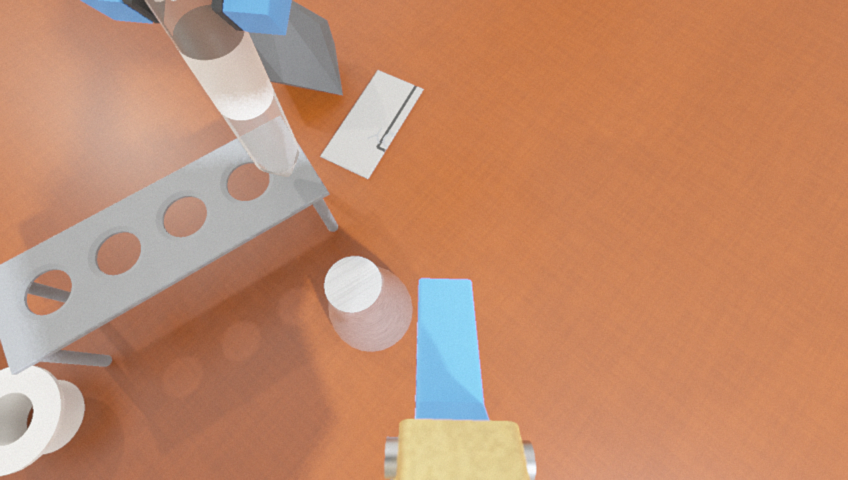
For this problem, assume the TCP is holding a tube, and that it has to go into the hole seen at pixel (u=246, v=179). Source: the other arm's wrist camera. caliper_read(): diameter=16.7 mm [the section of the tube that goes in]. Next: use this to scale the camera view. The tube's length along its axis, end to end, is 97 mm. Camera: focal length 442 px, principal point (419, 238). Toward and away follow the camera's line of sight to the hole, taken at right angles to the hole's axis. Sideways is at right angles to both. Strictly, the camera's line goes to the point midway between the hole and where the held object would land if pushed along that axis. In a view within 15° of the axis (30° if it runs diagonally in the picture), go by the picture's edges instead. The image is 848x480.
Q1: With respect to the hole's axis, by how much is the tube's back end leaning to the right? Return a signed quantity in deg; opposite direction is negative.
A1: 2
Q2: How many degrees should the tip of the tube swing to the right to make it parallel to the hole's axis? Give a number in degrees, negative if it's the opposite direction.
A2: 2
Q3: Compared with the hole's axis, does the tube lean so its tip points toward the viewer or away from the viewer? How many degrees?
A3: away, 2 degrees
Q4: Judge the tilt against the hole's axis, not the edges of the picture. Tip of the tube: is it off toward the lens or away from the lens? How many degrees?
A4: Away from the lens, 2°
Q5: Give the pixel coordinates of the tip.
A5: (286, 172)
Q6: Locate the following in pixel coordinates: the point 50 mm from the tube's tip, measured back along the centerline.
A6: (241, 90)
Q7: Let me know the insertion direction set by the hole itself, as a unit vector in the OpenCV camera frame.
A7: [0.03, 0.33, 0.94]
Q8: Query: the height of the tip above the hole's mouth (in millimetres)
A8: 4.1 mm
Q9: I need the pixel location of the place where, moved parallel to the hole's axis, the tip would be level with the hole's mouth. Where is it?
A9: (289, 177)
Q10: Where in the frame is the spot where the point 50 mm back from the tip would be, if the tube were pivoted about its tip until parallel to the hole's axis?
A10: (232, 89)
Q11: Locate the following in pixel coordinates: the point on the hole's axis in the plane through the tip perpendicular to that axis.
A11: (242, 175)
